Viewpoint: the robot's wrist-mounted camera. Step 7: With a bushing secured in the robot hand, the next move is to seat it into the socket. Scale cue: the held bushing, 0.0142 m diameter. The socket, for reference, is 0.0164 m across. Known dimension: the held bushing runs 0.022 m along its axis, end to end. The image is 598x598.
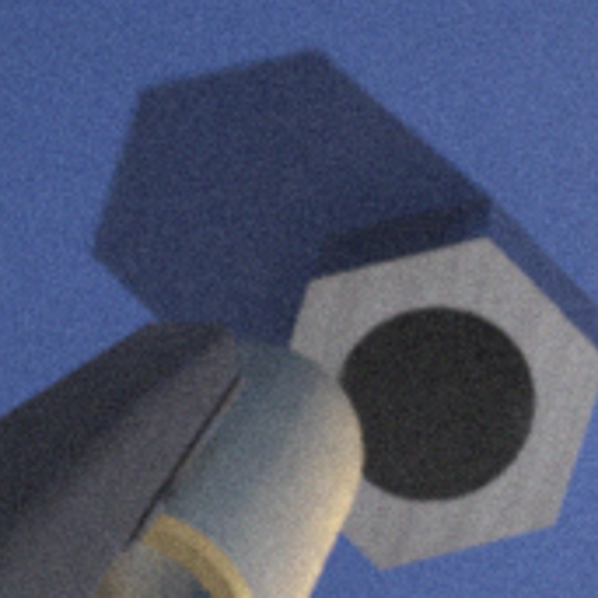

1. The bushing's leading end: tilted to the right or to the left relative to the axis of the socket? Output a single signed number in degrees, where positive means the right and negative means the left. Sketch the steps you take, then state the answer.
Leading end at (249, 454)
10 mm back along its center line: (197, 533)
If it were straight, that would be at (216, 548)
The difference has a component of 21.9 px to the left
At about 18.01 px/mm, that's 21.9 / 18.01 = 1.2 mm
Its tail end leans asin(1.2 / 10) = 7° that way, so its leading end points to the right
Answer: 7
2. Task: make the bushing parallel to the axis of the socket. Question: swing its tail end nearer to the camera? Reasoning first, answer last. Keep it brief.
Leading end at (249, 454)
10 mm back along its center line: (197, 533)
If it were straight, that would be at (216, 548)
The difference has a component of 11.1 px nearer to the camera
At about 17.21 px/mm, that's 11.1 / 17.21 = 0.6 mm
Its tail end leans asin(0.6 / 10) = 3° that way, so its leading end points further from the camera
Answer: No
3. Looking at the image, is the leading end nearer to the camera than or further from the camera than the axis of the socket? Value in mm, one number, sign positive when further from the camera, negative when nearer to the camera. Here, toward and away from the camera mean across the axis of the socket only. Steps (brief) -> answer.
Leading end at (249, 454), socket at (434, 404)
Gap along the axis ≈ 24.1 mm
Pushed straight in, it lands at (306, 292)
Its miss has a component of 88.4 px nearer to the camera
Scale that way ≈ 12.28 px/mm
Offset = 88.4 / 12.28 = 7.2 mm
Answer: -7.2
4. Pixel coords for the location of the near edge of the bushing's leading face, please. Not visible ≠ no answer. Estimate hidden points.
(275, 344)
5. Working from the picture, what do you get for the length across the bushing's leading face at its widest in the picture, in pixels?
227
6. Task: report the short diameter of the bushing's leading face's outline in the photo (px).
223
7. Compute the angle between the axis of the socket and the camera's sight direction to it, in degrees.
27
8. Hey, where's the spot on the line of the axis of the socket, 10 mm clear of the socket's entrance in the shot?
(425, 472)
